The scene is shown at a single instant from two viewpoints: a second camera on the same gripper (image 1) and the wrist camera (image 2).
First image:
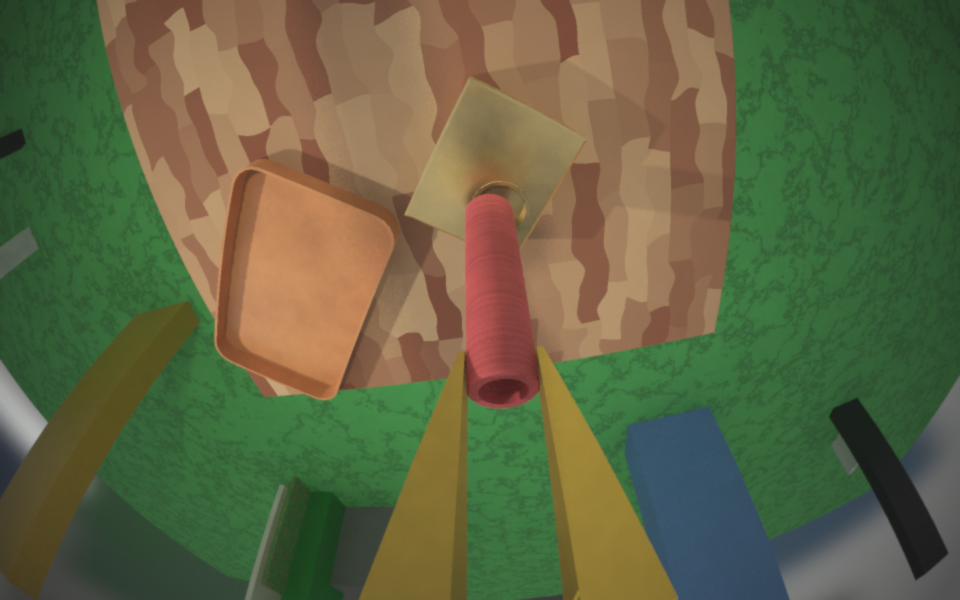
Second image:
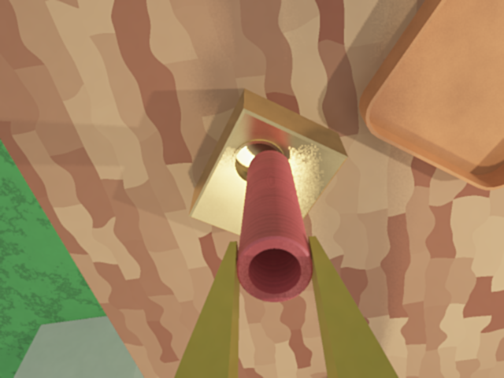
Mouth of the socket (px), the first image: [500, 209]
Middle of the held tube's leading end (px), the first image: [488, 214]
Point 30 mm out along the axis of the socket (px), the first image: [502, 228]
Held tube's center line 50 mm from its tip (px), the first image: [493, 268]
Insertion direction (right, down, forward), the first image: [0.00, -0.55, 0.83]
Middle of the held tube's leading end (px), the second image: [269, 171]
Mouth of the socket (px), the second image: [258, 164]
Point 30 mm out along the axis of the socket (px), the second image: [259, 188]
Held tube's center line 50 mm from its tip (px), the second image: [271, 199]
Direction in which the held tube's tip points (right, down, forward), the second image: [0.03, -0.35, 0.94]
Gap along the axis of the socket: 8.7 mm
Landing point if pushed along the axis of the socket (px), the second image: [269, 165]
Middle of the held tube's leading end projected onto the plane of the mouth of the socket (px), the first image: [488, 209]
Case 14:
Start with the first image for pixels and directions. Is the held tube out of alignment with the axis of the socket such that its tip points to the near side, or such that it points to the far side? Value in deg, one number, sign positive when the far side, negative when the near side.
-13
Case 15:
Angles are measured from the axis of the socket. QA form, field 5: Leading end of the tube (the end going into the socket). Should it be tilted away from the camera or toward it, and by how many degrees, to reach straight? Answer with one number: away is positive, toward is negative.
13°
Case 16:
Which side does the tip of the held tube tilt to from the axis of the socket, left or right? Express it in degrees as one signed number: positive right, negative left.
0
